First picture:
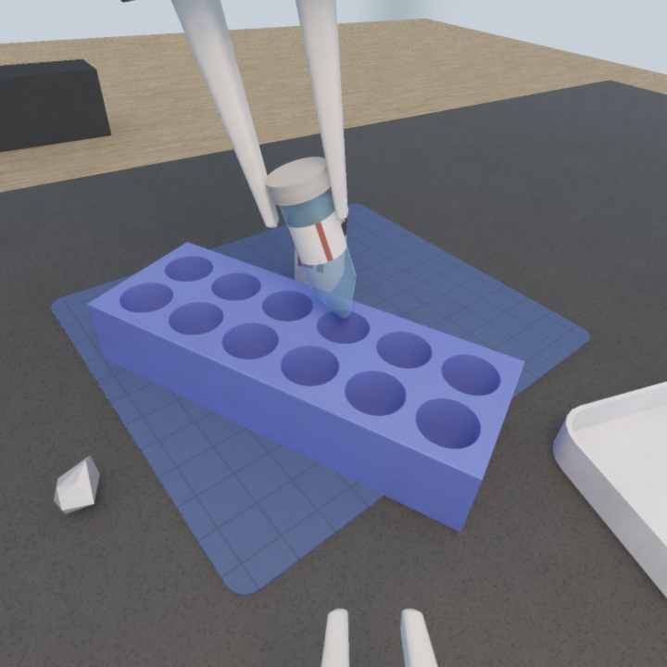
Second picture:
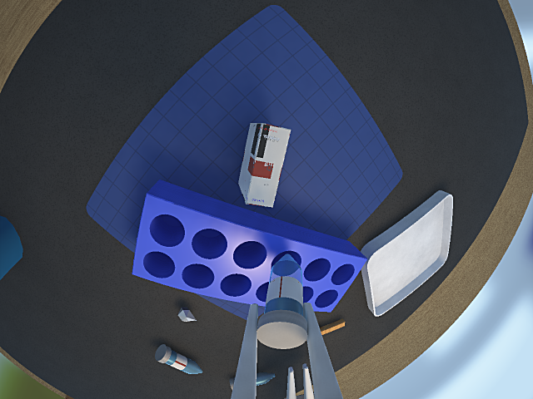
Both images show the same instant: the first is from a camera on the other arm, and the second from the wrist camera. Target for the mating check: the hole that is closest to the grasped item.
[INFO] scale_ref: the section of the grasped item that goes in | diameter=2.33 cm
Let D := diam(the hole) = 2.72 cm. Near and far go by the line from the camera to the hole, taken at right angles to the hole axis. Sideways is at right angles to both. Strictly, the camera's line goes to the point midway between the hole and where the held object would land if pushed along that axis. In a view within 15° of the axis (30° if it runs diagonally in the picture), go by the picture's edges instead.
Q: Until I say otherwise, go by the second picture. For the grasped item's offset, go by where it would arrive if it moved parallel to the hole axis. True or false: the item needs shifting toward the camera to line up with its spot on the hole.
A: False

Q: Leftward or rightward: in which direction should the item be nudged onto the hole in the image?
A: Leftward

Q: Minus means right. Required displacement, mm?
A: 3.5 mm

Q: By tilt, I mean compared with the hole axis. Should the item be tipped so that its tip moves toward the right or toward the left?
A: Its tip should move toward the left.

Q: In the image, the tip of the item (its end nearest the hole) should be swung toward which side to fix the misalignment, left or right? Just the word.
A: left
